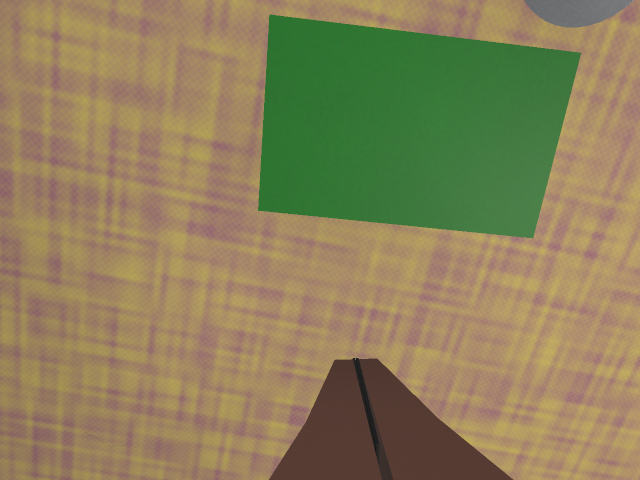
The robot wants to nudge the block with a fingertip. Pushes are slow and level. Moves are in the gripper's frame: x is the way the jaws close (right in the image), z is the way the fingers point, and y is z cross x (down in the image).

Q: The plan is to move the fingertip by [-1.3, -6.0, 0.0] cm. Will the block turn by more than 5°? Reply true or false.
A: true
